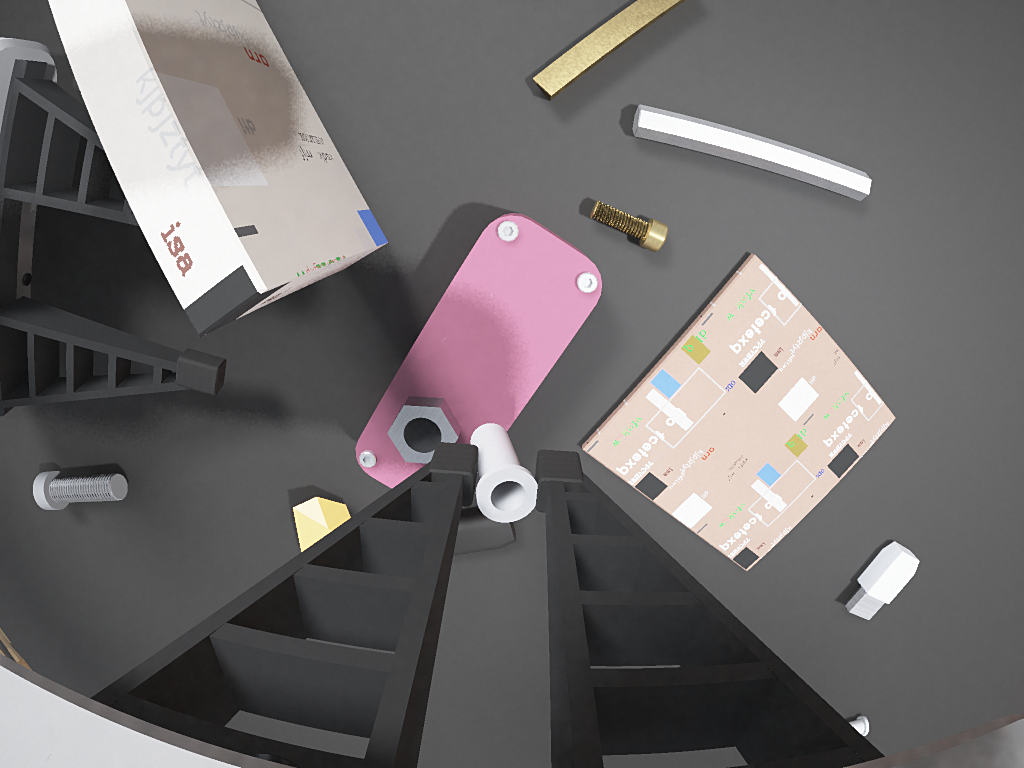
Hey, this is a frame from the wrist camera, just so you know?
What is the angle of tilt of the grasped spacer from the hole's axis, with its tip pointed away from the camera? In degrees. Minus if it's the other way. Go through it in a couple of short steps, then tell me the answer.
Tip at (489,440)
20 mm back along its center line: (502,477)
If it were straight, that would be at (484,478)
The difference has a component of 4.6 px towards the camera
At about 3.8 px/mm, that's 4.6 / 3.8 = 1.2 mm
Its rear end leans asin(1.2 / 20) = 3° that way, so its tip points away from the camera
So: 3
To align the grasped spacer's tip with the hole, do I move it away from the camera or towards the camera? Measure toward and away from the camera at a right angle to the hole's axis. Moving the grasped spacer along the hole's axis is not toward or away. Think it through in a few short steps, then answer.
Tip at (489,440), hole at (422,435)
Gap along the axis ≈ 8.6 mm
Pushed straight in, it lands at (491,427)
Its miss has a component of 26.9 px towards the camera
Scale that way ≈ 3.24 px/mm
Offset = 26.9 / 3.24 = 8.3 mm
So: away
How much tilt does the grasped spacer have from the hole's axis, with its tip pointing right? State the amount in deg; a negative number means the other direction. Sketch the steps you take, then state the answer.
Tip at (489,440)
20 mm back along its center line: (502,477)
If it were straight, that would be at (484,478)
The difference has a component of 16.8 px right
At about 4.36 px/mm, that's 16.8 / 4.36 = 3.9 mm
Its rear end leans asin(3.9 / 20) = 11° that way, so its tip points left
So: -11
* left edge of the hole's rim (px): (403,430)
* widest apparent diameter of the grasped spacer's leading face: 38 px
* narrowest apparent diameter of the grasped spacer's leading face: 34 px
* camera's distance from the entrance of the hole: 15.4 cm
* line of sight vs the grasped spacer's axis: 26 degrees
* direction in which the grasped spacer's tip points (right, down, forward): [-0.17, -0.33, 0.93]
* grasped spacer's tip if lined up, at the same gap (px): (416,449)
